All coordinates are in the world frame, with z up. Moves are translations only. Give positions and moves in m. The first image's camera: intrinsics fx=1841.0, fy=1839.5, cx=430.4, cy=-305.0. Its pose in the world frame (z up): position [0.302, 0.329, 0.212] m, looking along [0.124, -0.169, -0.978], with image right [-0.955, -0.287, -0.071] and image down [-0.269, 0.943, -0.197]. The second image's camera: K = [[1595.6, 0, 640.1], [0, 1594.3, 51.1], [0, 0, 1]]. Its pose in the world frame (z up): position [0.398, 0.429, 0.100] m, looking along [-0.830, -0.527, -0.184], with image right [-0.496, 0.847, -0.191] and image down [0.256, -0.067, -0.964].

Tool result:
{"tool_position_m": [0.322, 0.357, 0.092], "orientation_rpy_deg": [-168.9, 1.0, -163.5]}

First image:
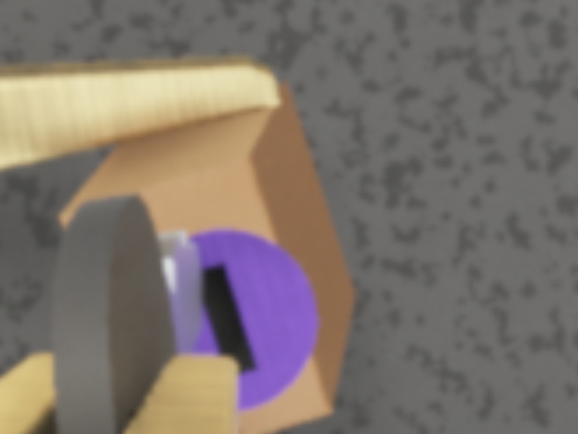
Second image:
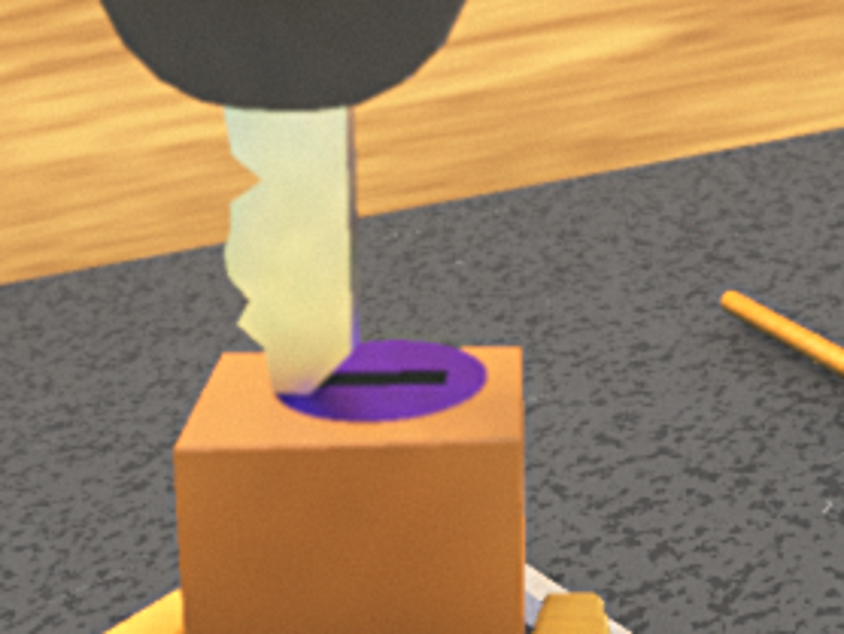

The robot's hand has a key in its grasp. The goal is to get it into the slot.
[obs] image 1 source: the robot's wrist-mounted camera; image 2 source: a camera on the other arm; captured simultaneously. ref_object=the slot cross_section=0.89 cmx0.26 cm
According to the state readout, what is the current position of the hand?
[0.322, 0.357, 0.092]

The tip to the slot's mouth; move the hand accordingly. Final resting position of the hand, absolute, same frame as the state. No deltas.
[0.318, 0.361, 0.091]
